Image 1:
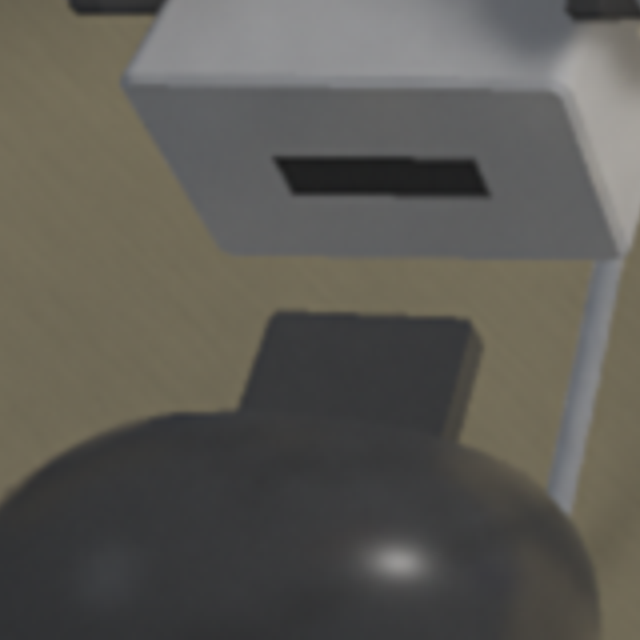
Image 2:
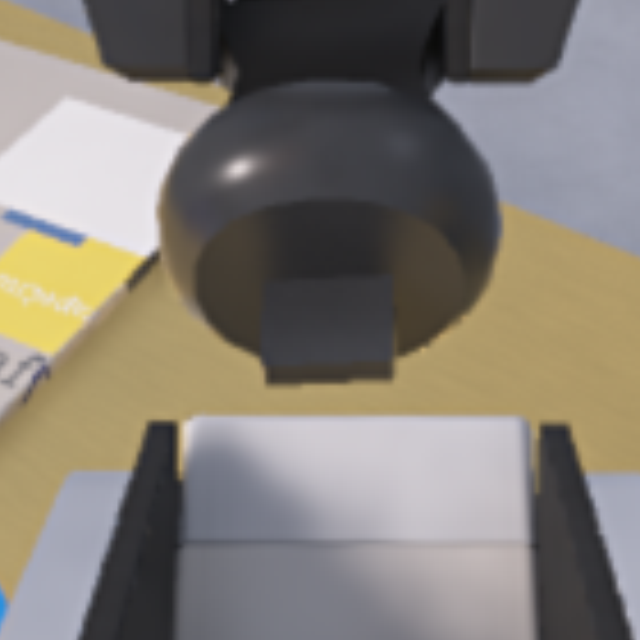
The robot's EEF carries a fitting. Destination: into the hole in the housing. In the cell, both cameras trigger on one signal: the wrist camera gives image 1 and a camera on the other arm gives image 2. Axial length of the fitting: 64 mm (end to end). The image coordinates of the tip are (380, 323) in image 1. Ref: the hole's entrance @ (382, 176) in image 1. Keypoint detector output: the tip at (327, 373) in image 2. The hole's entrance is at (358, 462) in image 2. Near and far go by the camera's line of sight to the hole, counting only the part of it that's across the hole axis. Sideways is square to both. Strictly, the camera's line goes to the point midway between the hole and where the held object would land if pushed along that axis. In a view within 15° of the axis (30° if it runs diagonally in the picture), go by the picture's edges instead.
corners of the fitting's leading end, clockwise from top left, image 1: (277, 309), (470, 317), (481, 337), (292, 330)
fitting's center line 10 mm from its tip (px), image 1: (314, 536)
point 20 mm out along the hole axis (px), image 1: (220, 561)
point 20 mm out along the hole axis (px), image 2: (359, 221)
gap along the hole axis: 7.6 mm
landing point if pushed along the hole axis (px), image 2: (326, 470)
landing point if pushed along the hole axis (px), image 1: (432, 192)
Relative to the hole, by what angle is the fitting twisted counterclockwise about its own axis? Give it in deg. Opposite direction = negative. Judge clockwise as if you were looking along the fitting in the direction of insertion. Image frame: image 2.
-4
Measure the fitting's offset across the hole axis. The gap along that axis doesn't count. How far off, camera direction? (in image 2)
1.4 mm too far from the camera.
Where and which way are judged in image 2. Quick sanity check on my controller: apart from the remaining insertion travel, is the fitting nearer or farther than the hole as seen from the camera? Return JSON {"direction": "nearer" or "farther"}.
{"direction": "farther"}
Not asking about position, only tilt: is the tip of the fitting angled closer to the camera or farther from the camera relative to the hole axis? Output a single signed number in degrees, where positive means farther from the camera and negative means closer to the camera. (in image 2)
-9
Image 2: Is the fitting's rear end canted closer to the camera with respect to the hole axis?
no
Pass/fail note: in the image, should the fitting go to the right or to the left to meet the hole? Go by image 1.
To the left
